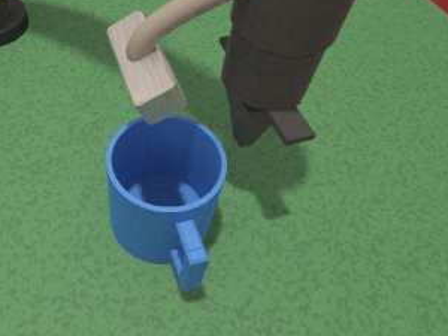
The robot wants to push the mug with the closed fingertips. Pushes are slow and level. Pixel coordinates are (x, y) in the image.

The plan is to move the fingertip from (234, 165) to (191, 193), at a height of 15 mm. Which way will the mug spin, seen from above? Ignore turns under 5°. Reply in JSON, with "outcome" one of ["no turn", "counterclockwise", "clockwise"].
{"outcome": "no turn"}
